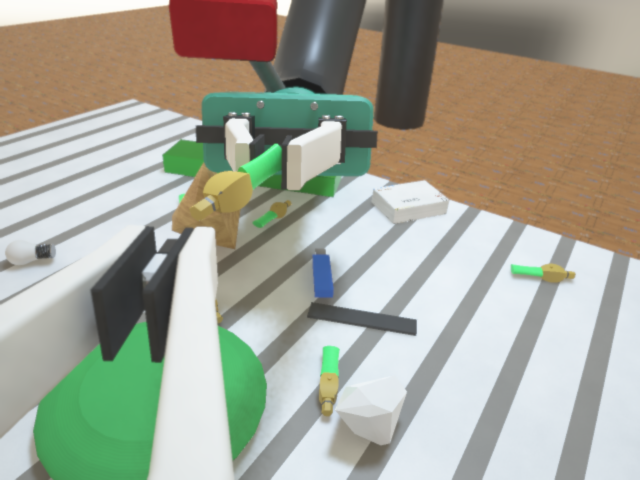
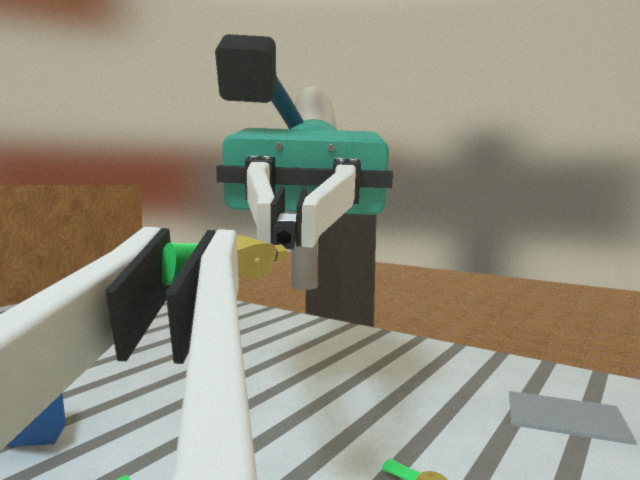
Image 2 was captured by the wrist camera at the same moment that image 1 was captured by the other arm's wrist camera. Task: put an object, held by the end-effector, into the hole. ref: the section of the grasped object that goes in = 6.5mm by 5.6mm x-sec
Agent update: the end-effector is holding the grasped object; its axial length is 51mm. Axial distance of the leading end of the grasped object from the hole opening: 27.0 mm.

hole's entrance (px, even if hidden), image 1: (181, 252)
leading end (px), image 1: (195, 213)
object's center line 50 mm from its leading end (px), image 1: (276, 158)
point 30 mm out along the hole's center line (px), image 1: (203, 218)
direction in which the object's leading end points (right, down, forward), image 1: [-0.51, 0.51, -0.70]
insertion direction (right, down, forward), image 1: [0.00, 0.39, -0.92]
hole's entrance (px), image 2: (283, 238)
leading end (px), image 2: (280, 253)
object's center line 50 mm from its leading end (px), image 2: (172, 263)
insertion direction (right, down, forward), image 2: [0.03, -0.29, 0.95]
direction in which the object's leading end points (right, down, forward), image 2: [0.52, -0.03, 0.85]
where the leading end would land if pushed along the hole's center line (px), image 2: (288, 232)
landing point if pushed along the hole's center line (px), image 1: (175, 244)
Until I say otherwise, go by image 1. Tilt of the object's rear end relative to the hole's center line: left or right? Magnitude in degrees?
right, 30°
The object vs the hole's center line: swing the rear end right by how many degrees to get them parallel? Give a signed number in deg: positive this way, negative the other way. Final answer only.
-30
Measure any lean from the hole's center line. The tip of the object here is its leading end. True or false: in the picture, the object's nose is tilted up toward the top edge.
False
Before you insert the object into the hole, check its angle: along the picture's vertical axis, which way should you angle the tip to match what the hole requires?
Up
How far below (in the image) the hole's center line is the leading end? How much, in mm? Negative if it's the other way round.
-2.7
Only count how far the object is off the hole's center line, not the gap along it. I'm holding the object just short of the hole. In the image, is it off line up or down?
up
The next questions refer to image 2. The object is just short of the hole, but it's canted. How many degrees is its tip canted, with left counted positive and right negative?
-33°
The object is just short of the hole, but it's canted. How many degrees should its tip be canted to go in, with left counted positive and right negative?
+33°
